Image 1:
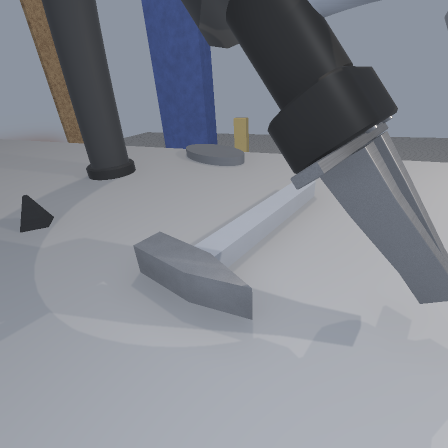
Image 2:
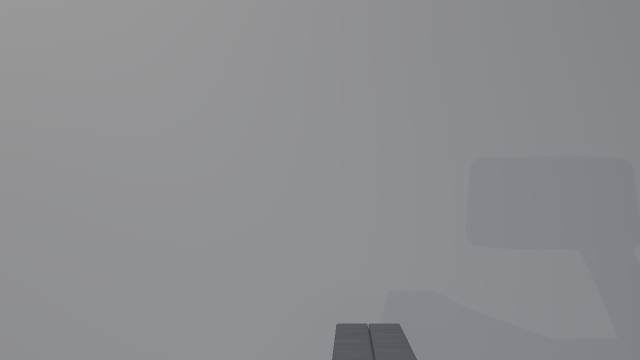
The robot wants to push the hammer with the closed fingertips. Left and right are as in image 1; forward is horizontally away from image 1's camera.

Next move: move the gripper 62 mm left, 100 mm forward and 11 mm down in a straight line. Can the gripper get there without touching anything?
Yes
